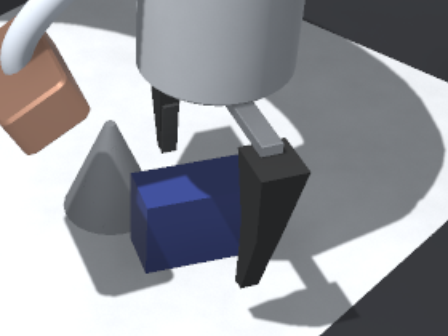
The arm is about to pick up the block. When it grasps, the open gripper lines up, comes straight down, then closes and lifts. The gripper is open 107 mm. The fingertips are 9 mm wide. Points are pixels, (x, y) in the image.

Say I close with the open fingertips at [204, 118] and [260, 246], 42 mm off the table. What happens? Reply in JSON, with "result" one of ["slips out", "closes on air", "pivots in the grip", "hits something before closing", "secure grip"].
{"result": "secure grip"}
